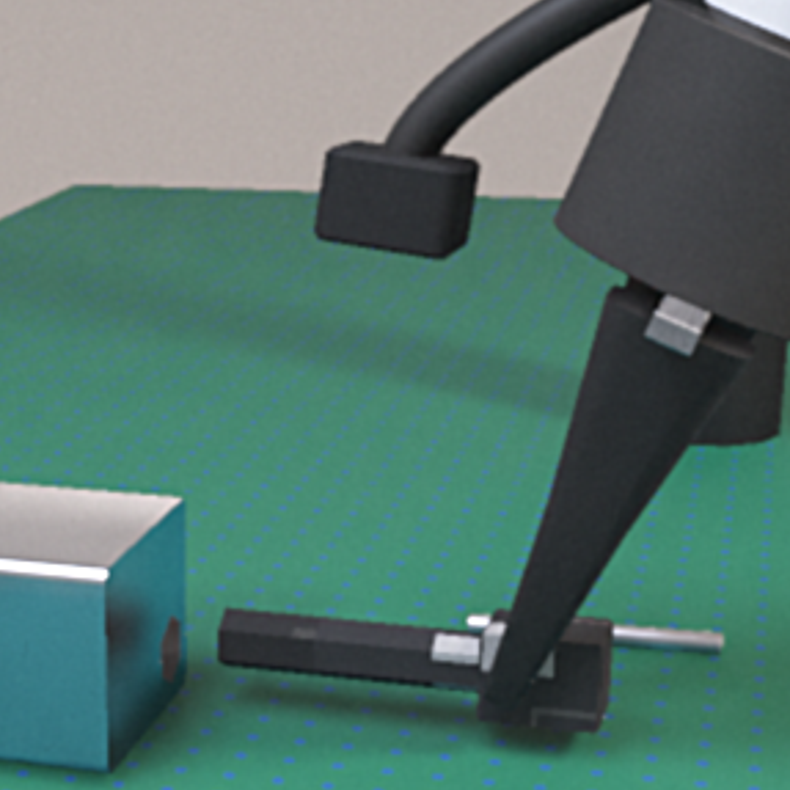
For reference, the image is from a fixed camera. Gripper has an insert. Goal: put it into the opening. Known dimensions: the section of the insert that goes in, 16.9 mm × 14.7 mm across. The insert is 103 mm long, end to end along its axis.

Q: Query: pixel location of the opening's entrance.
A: (171, 648)
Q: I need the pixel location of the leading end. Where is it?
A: (225, 636)
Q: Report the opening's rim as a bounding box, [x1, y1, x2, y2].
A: [161, 615, 180, 681]
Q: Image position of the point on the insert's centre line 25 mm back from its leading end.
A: (314, 645)
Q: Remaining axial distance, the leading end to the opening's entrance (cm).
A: 1.3 cm
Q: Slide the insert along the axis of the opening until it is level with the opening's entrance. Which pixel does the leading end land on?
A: (180, 632)
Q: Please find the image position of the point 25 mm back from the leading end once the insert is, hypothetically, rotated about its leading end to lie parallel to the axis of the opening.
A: (314, 646)
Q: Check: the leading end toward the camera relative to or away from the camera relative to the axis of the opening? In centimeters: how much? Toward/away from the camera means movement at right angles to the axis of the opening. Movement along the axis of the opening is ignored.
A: Hard to tell from this view: probably between 0.3 cm away and 1.5 cm away. I'd look again from closer, or from another side.
